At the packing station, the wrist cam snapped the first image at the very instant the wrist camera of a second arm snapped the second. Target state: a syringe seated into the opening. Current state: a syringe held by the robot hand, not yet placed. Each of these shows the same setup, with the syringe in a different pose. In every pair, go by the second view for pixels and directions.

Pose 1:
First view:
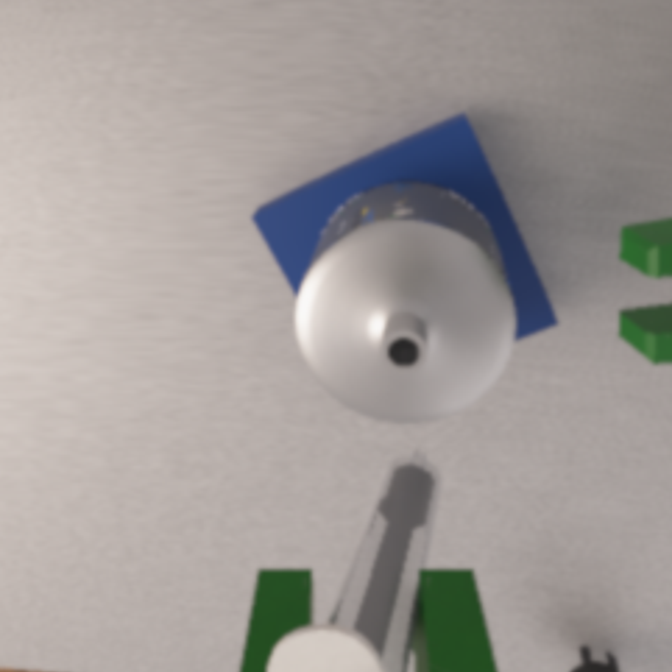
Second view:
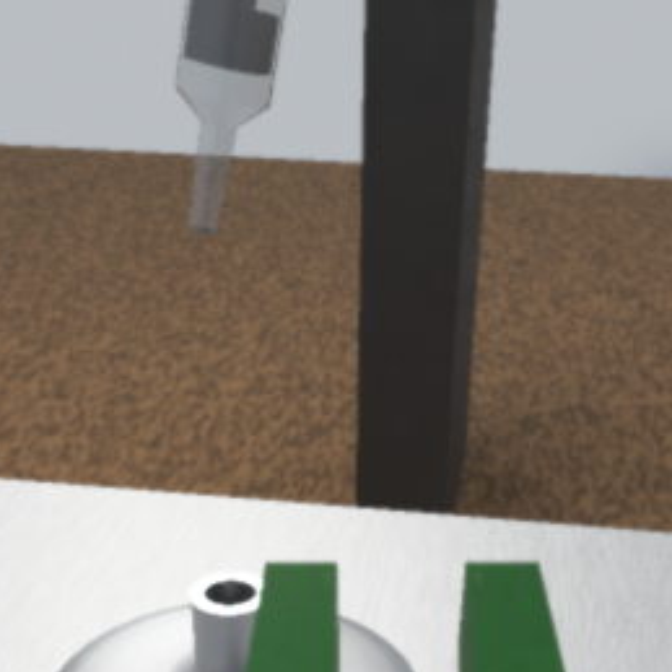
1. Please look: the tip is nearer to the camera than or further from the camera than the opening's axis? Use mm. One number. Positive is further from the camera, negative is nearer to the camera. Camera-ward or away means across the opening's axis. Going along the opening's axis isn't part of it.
-3.9

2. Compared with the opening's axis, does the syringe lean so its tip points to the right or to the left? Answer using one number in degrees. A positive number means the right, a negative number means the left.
-11.2
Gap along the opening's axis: 52.9 mm

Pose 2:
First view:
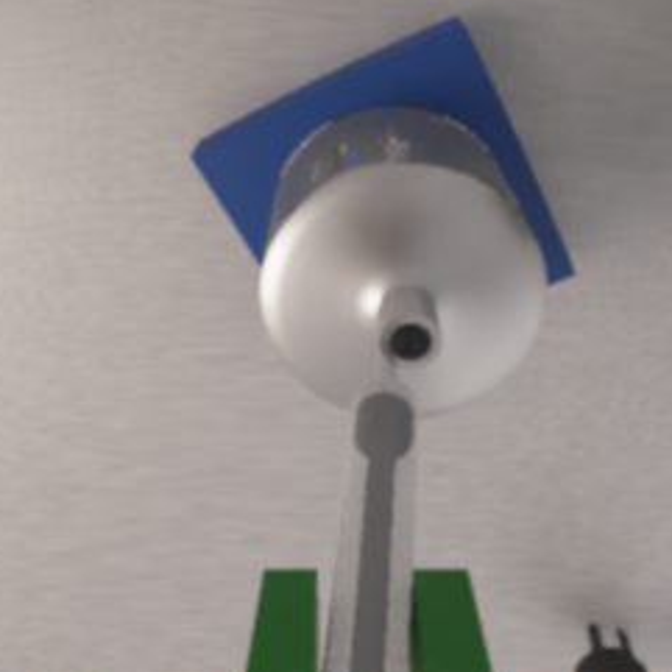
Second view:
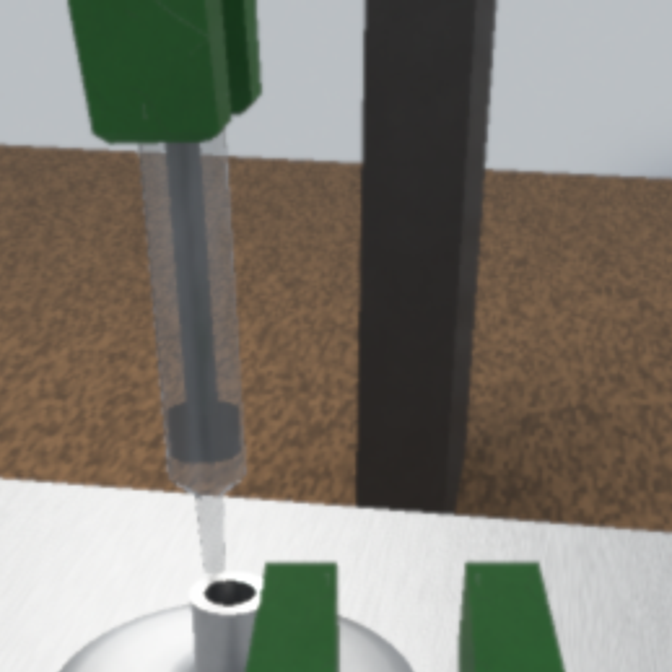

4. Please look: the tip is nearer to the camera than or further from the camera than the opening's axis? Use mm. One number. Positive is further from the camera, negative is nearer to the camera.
4.7

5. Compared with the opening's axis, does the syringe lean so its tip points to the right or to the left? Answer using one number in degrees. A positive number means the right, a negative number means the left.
1.3
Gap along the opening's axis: 1.1 mm
